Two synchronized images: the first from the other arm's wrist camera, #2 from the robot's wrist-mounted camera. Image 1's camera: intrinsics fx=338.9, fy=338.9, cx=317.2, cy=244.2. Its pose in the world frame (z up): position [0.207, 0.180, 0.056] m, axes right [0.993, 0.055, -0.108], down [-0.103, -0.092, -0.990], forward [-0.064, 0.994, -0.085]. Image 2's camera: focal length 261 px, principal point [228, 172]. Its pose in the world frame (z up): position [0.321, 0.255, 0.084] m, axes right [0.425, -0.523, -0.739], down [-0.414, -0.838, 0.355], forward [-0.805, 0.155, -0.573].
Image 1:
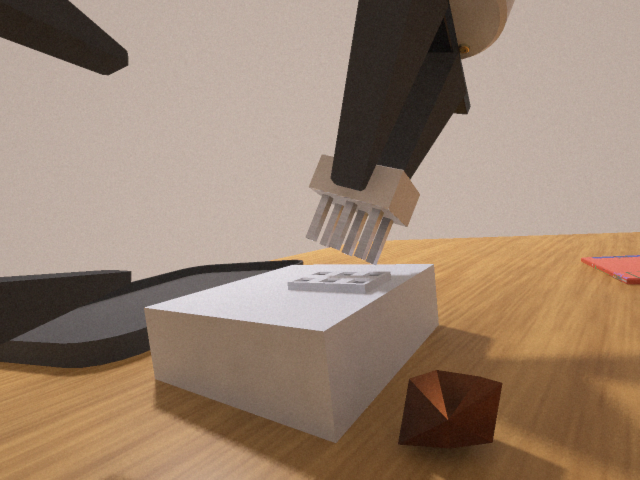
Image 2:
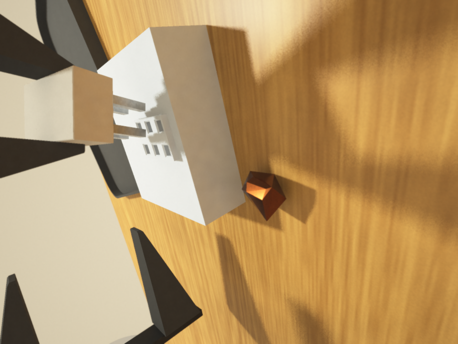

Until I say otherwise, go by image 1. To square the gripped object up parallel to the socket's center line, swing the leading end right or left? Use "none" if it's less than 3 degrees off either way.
Right
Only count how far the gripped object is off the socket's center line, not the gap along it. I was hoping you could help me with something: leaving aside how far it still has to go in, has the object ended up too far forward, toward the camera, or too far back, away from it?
back
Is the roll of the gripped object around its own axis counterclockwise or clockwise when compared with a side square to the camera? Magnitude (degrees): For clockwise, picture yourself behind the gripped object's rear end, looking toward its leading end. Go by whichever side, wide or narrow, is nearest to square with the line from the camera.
28.8 degrees clockwise
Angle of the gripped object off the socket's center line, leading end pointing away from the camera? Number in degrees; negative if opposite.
-8.2
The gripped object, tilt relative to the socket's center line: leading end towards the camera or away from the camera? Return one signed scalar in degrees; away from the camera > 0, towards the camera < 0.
-8.2
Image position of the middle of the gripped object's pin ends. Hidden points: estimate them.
[340, 251]
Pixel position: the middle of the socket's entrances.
[338, 276]
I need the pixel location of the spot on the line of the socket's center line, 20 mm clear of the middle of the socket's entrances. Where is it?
[333, 225]
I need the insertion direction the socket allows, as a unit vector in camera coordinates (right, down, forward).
[0.11, 0.99, 0.09]
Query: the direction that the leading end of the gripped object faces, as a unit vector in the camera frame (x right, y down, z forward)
[-0.37, 0.93, -0.02]
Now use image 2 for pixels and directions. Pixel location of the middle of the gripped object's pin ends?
[126, 123]
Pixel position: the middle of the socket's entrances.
[152, 139]
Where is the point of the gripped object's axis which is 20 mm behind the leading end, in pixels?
[85, 116]
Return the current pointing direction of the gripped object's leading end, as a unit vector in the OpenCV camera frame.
[0.52, -0.01, 0.85]
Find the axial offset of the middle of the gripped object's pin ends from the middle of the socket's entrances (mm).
8.5
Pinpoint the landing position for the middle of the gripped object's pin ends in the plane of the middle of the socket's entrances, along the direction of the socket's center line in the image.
[142, 119]
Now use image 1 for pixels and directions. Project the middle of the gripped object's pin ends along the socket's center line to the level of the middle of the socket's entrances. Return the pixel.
[342, 271]
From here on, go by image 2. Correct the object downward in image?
Yes
